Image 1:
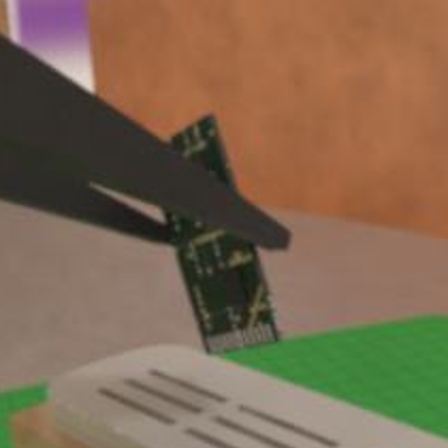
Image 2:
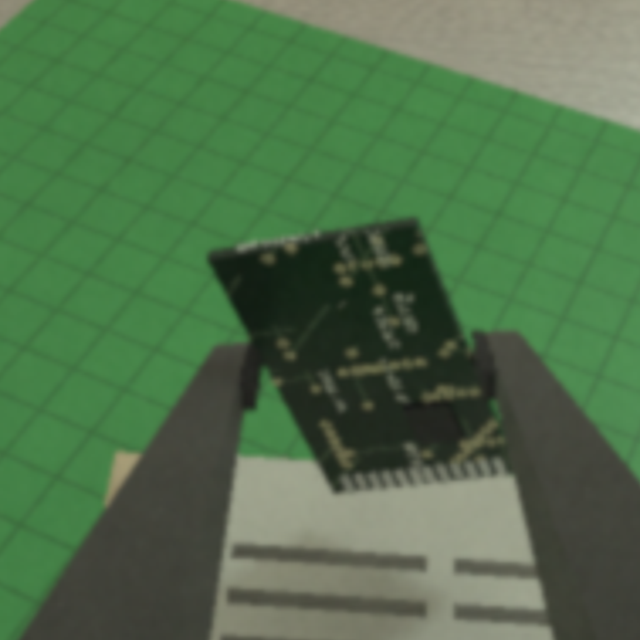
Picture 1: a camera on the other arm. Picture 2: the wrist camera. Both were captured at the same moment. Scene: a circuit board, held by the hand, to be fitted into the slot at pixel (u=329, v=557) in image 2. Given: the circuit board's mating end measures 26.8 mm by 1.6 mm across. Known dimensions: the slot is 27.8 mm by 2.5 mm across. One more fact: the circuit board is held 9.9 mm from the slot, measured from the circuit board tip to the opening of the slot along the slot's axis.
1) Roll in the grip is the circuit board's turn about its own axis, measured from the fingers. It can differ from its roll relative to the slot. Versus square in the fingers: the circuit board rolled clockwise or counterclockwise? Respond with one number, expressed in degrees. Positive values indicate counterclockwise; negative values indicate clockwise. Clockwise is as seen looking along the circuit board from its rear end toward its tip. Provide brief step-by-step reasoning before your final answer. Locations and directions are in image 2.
Across its tip, its midline runs from (334, 490) to (517, 470)
Square in the fingers, that would run from (333, 501) to (517, 459)
So it's rolled about 8° clockwise
Answer: -8

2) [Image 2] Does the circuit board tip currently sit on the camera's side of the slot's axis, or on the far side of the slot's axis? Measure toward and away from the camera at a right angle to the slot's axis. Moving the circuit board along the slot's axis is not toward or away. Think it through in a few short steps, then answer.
Image 2: tip at (424, 480), slot at (329, 557)
Image 1: tip at (243, 348), slot at (185, 385)
Let g be the gap along the axis, d the offset away from image 2's camera, and s the offset to the right in image 2
s ≈ 12.2 mm
In image 2 it looks 11.3 mm out along the axis: 0.56 g + 0.83 d - 0.04 s = 11.3
In image 1 it looks 7.0 mm out along the axis: 0.92 g + 0.22 d - 0.32 s = 7.0
Solving: g = 10.1 mm, d = 7.4 mm
Answer: far side

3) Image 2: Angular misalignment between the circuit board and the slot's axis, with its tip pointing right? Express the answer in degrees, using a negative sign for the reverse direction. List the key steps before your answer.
Tip at (424, 480)
30 mm back along its center line: (358, 340)
If it were straight, that would be at (443, 336)
The difference has a component of 84.6 px left
At about 7.85 px/mm, that's 84.6 / 7.85 = 10.8 mm
Its rear end leans asin(10.8 / 30) = 21° that way, so its tip points right
Answer: 21

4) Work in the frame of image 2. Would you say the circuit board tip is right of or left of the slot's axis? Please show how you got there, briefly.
Tip at (424, 480), slot at (329, 557)
Gap along the axis ≈ 9.9 mm
Pushed straight in, it lands at (418, 522)
Its miss has a component of 85.4 px right
Scale that way ≈ 7.0 px/mm
Offset = 85.4 / 7.0 = 12.2 mm
Answer: right

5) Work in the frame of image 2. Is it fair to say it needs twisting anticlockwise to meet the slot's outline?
Yes
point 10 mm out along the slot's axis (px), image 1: (182, 344)
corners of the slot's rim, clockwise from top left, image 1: (144, 372), (152, 369), (230, 399), (222, 403)
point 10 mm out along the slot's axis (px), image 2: (332, 515)
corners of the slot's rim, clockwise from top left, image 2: (232, 542), (427, 556), (427, 571), (230, 557)
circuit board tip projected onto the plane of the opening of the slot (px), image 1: (245, 390)
